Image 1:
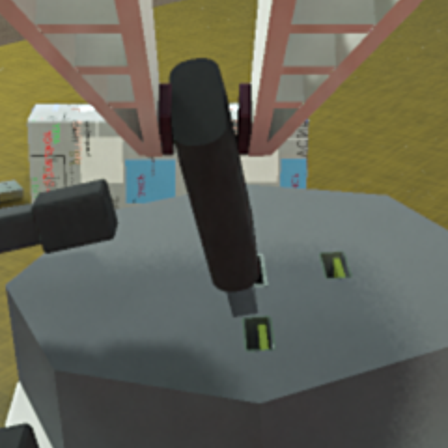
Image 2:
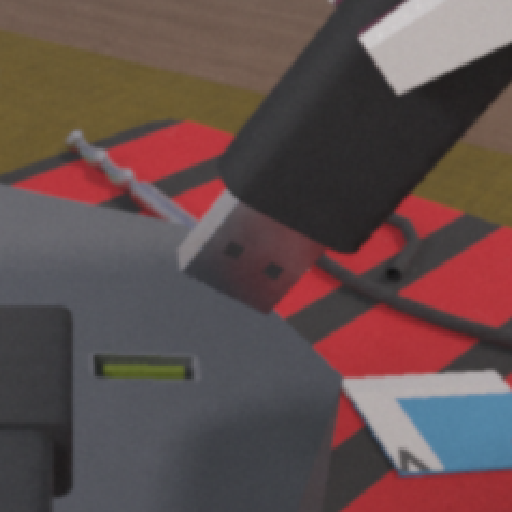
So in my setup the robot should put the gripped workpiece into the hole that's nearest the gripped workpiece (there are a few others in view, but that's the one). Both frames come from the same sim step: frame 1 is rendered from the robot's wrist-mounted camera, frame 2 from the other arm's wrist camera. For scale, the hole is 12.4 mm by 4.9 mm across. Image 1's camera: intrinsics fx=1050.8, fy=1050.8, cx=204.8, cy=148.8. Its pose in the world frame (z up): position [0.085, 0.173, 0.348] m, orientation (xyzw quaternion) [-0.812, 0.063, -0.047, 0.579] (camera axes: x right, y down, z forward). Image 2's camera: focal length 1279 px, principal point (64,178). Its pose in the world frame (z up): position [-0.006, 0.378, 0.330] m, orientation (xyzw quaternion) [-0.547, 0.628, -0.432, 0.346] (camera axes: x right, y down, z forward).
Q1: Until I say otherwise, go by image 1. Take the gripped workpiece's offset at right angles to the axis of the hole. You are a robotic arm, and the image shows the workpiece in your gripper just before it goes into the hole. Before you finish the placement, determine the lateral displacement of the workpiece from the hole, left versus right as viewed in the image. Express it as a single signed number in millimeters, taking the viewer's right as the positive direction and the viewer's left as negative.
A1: -2 mm

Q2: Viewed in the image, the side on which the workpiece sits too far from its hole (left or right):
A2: Left

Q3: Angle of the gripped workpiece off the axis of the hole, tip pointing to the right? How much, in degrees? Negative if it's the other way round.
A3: 6

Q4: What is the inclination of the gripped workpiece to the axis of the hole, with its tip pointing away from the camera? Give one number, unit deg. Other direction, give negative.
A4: 29

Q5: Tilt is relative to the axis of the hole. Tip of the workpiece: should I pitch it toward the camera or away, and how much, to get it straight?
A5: Toward, 29°

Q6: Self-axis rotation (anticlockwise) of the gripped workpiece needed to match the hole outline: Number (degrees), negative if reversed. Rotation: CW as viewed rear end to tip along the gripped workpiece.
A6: 0

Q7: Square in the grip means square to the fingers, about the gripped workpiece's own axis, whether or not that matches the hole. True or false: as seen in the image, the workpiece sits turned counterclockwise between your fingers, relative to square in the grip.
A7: True

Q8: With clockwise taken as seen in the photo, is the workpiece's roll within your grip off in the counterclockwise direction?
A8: Yes

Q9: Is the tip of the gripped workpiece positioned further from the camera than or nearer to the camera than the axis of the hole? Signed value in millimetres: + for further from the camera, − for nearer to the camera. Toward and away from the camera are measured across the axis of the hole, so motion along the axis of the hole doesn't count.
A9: -8

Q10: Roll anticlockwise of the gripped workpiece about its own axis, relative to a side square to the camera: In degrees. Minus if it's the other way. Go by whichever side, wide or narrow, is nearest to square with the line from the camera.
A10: -6
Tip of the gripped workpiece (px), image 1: (242,287)
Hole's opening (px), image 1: (258,333)
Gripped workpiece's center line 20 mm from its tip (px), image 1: (225,218)
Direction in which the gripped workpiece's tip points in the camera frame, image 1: [0.16, 0.66, 0.73]
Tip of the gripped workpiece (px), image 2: (221,283)
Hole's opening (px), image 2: (145,367)
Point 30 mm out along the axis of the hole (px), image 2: (163,138)
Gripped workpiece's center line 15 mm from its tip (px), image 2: (302,188)
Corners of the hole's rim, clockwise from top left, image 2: (92,354), (194,356), (199,380), (93,378)
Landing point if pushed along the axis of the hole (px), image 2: (211,381)
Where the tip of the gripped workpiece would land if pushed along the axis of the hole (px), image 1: (246,354)

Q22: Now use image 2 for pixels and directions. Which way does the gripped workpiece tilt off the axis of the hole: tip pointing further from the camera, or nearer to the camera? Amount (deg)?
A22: 2 degrees further

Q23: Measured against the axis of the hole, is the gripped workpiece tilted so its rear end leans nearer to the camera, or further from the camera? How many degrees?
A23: 2 degrees nearer

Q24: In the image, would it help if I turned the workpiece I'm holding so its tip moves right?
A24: Yes

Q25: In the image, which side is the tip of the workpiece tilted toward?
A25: Left

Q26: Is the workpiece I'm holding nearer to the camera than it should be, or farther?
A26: It's nearer than it should be.

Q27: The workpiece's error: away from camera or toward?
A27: Toward the camera.
